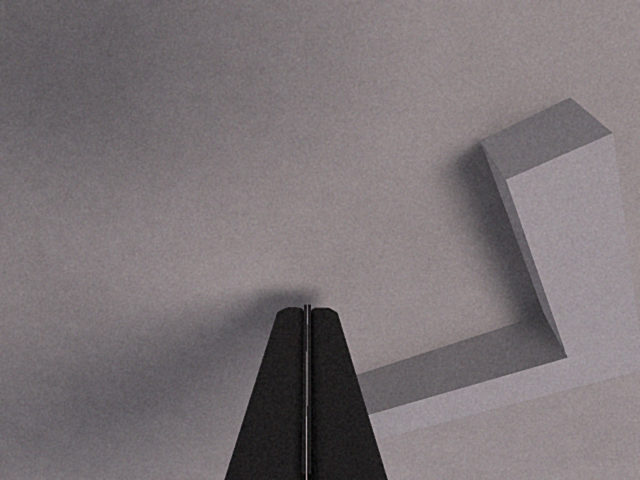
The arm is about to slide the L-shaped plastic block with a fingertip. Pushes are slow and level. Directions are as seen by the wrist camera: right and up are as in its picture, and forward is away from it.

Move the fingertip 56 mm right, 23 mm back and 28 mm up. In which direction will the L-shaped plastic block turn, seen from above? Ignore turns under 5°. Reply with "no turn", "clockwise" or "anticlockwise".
clockwise

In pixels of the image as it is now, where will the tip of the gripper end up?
(596, 194)

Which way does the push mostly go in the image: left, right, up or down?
right

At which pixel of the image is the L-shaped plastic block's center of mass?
(515, 326)
